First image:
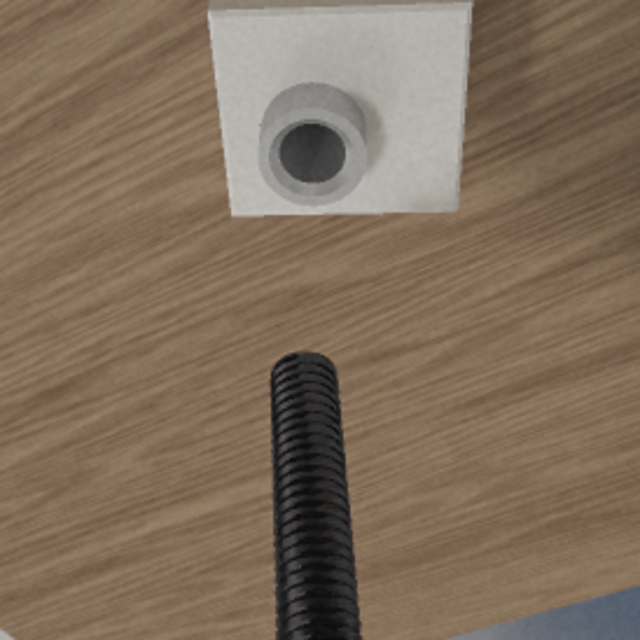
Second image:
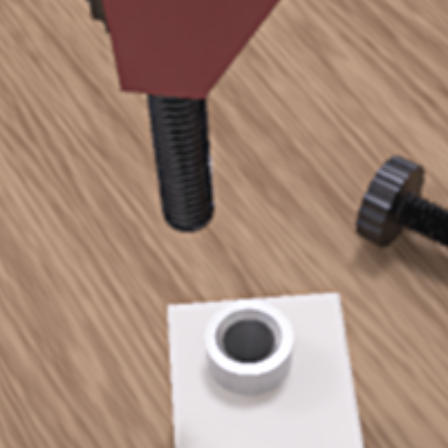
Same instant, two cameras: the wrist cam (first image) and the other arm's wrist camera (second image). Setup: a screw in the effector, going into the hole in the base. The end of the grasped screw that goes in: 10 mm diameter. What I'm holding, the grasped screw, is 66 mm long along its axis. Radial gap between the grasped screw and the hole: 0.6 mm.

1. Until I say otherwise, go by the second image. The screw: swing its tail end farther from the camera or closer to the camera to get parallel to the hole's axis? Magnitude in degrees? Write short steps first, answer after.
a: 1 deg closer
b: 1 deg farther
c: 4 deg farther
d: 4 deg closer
If it were straight, the screw would be seen about 39° from end-on
It's seen about 35° from end-on
Its tail end leans 39 - 35 = 4° closer to the camera, so its tip points farther from the camera
Answer: c
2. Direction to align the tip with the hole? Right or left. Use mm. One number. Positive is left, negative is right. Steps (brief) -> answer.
Tip at (188, 212), hole at (248, 336)
Gap along the axis ≈ 41.6 mm
Pushed straight in, it lands at (199, 338)
Its miss has a component of 48.8 px left
Scale that way ≈ 4.81 px/mm
Offset = 48.8 / 4.81 = 10.1 mm
Answer: -10.1
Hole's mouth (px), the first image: (312, 159)
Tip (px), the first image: (303, 374)
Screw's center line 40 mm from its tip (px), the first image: (317, 605)
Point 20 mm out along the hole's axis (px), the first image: (307, 228)
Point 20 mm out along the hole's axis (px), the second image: (246, 279)
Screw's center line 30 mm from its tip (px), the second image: (177, 109)
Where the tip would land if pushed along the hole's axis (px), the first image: (312, 211)
